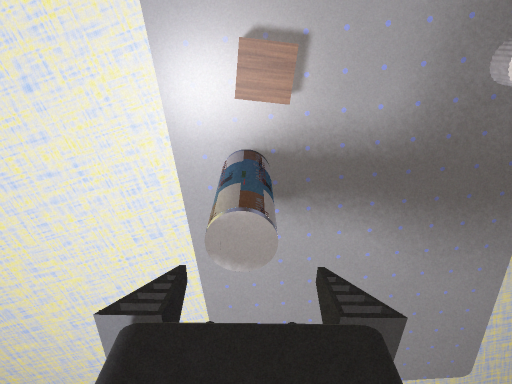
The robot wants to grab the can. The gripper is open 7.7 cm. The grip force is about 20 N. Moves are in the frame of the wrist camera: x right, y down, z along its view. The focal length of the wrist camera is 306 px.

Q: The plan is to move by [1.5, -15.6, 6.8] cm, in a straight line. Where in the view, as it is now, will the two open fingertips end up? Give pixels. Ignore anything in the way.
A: [224, 59] and [318, 60]

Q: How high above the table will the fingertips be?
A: 4.4 cm

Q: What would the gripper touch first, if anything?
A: Nothing

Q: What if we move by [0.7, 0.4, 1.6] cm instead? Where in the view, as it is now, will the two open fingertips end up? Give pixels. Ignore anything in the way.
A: [203, 273] and [322, 274]

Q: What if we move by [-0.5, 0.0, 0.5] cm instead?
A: [180, 270] and [306, 272]

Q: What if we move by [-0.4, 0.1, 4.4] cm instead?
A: [194, 258] and [299, 259]

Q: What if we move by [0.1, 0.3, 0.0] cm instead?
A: [188, 277] and [318, 279]
